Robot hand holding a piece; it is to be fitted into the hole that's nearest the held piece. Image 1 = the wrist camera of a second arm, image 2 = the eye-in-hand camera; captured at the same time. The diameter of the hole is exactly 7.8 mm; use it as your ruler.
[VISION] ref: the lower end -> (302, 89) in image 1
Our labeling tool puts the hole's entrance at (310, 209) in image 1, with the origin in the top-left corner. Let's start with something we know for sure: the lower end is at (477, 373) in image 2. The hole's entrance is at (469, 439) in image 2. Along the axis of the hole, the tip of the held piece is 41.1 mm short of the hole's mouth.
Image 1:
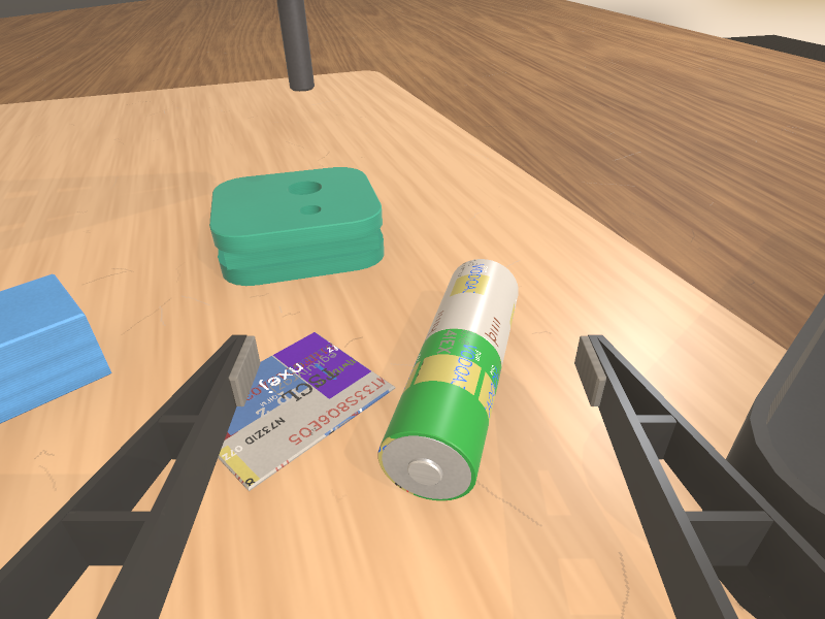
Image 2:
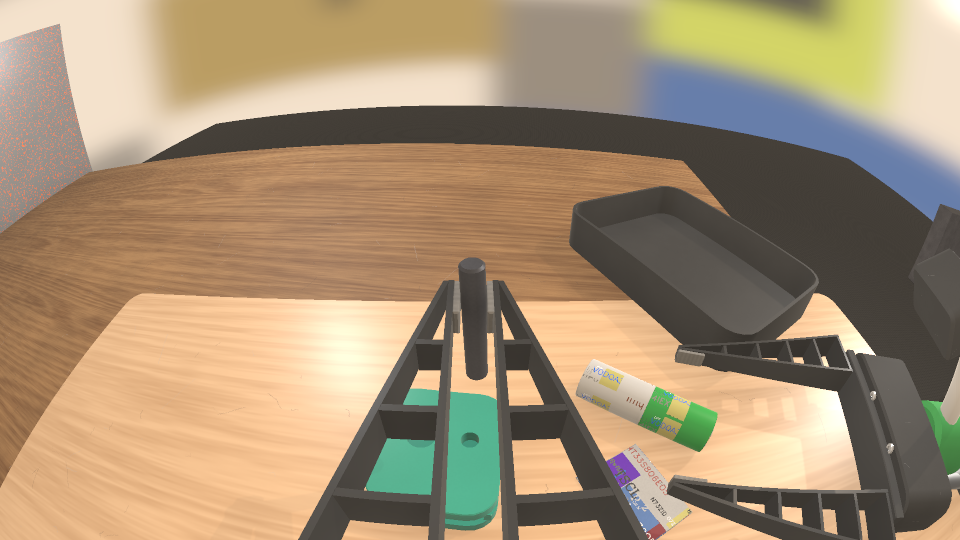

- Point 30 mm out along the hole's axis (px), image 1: (298, 123)
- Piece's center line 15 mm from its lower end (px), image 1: (295, 34)
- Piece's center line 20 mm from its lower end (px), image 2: (475, 331)
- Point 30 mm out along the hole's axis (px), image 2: (468, 397)
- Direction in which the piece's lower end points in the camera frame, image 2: [0.04, 0.82, 0.57]
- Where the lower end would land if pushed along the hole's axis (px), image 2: (477, 435)
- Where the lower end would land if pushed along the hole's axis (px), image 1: (318, 212)
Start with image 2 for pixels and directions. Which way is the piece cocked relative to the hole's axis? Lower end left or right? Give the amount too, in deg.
1 degree right
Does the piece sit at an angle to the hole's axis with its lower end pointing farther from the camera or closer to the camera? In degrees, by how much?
0 degrees
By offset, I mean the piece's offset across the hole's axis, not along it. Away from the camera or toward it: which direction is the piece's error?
Away from the camera.
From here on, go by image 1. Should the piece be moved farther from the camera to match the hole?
Yes
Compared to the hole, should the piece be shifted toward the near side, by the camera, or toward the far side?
Toward the far side, 3 mm.
